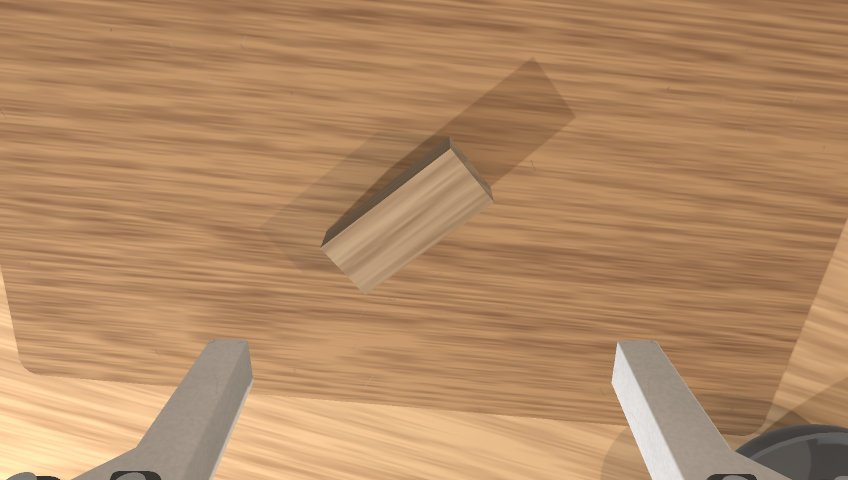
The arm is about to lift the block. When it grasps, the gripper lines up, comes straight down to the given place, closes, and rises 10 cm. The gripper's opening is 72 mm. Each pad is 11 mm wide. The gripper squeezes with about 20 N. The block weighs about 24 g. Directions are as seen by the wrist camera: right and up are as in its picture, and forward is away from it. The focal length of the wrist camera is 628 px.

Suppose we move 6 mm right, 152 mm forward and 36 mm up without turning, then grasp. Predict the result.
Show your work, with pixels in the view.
Open fingertips: (359, 212) and (523, 212)
Their height above the table: 8 mm
Way in: a finger hits the block at (341, 232).
Answer: A finger hits the block on the way in.

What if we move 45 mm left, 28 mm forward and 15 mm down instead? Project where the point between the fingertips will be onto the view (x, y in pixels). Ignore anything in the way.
(244, 401)

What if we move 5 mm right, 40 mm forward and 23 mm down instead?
(450, 422)

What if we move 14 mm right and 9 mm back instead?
(506, 371)

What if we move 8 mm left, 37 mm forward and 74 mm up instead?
(400, 48)

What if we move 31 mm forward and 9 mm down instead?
(430, 375)

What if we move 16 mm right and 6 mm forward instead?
(507, 356)

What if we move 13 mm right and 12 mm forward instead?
(490, 351)
